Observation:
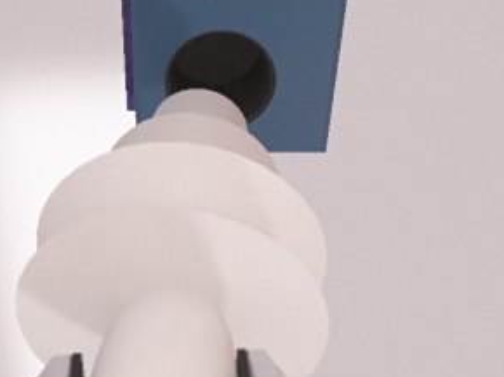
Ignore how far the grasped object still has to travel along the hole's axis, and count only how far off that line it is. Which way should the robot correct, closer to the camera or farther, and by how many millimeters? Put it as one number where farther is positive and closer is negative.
-2 mm
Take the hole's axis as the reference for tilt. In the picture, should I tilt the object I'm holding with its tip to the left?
Yes
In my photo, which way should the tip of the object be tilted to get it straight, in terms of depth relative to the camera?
Away from the camera
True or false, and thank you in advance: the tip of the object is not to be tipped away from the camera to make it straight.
False
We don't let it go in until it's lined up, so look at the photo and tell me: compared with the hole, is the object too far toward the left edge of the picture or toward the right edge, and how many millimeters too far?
Toward the left edge, 5 mm
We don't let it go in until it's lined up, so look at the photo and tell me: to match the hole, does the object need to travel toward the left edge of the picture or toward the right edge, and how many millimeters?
Toward the right edge, 5 mm
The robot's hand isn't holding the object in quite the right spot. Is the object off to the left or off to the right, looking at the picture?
It's off to the left.
